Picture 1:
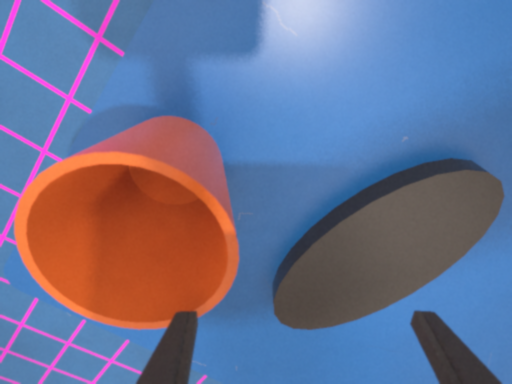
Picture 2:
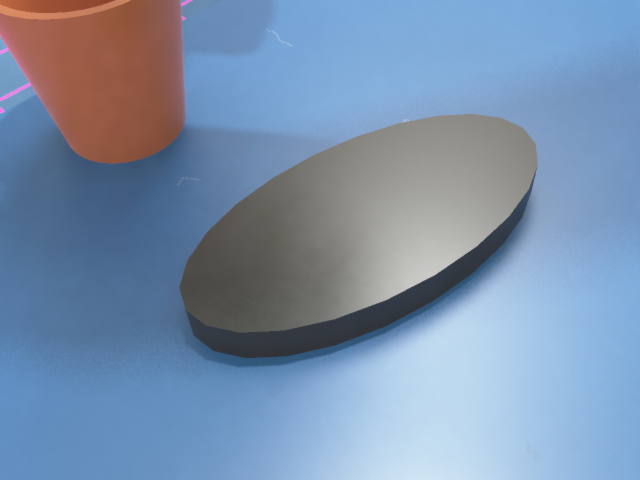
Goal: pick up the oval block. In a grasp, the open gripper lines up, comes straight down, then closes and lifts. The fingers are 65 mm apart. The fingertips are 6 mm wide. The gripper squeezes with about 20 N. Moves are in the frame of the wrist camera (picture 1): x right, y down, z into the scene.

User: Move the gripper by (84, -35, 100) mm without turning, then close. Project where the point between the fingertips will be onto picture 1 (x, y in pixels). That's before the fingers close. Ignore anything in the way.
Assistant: (423, 196)

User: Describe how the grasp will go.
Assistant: A finger hits the oval block on the way in.

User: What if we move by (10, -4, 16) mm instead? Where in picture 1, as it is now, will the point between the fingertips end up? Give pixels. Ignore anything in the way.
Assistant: (326, 288)

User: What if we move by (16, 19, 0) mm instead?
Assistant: (357, 379)

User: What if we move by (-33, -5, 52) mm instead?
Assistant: (216, 265)
